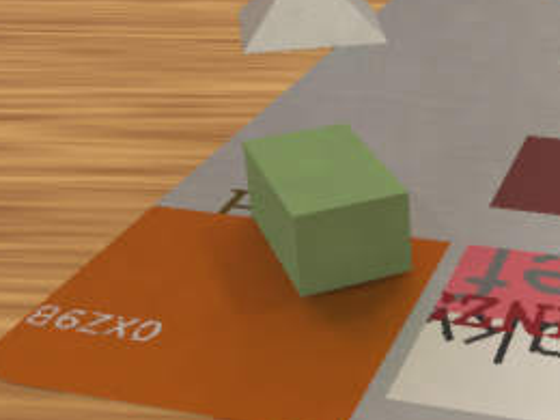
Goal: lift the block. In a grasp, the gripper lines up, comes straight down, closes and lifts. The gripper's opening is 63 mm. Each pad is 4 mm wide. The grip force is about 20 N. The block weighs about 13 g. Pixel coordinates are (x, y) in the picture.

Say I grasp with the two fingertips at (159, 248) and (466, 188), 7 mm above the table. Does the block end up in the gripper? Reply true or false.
true
